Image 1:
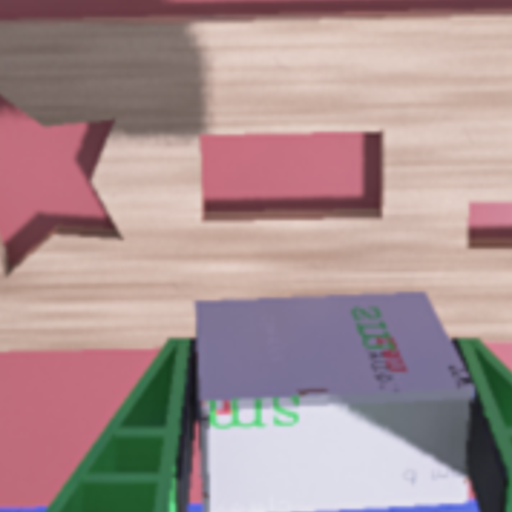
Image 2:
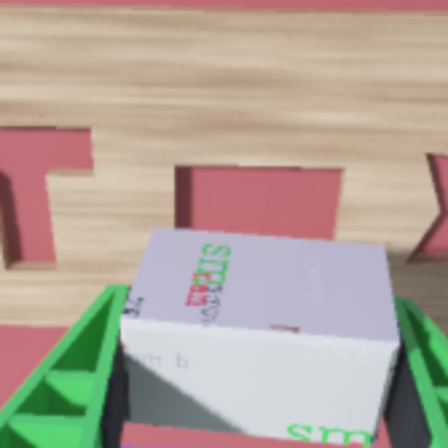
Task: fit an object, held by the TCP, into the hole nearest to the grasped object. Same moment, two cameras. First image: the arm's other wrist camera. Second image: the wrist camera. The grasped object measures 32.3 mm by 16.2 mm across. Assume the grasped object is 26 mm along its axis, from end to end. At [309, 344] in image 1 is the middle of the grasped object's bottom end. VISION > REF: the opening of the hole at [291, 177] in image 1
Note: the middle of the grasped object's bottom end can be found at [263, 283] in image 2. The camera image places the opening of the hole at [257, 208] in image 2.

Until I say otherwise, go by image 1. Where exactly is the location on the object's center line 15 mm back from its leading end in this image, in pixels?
[325, 405]

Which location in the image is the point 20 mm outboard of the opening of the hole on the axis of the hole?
[296, 224]

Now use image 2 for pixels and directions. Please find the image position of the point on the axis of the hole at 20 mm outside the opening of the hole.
[260, 254]

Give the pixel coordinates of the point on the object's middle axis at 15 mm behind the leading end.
[257, 340]

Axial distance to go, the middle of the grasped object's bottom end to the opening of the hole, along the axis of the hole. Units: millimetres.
44 mm

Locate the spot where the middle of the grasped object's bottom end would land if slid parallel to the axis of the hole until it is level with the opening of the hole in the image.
[255, 171]

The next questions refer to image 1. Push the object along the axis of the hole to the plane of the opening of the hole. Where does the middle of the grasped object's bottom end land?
[296, 214]

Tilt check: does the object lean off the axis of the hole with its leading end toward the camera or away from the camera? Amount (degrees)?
0°

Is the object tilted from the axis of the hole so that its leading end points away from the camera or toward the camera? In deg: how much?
0°

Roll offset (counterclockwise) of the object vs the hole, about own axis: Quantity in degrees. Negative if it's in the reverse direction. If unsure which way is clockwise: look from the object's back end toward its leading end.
-1

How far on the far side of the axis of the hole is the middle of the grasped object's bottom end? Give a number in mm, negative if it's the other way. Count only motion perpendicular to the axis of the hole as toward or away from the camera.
8

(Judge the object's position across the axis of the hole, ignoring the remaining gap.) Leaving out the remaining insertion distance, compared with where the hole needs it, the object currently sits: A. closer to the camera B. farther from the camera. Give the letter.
B

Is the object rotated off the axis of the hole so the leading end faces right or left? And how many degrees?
5° left

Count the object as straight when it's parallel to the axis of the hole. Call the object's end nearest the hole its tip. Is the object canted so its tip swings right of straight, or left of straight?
Left

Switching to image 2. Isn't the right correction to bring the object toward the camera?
No
